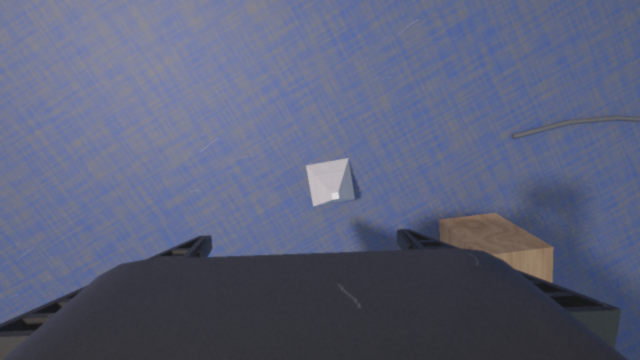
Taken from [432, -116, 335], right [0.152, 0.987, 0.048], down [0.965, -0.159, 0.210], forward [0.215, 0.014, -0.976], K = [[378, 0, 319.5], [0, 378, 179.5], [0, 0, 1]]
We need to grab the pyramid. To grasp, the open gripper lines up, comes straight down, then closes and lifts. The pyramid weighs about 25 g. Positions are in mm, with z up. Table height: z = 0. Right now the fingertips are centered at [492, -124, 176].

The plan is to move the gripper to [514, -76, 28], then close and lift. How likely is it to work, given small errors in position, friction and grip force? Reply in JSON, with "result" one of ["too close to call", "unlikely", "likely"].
{"result": "likely"}
